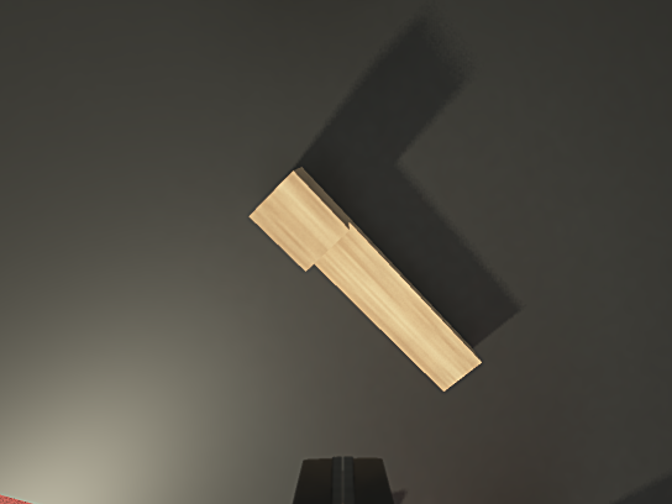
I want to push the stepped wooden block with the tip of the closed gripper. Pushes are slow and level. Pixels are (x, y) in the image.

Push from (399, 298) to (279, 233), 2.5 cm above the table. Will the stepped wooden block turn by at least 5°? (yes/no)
no
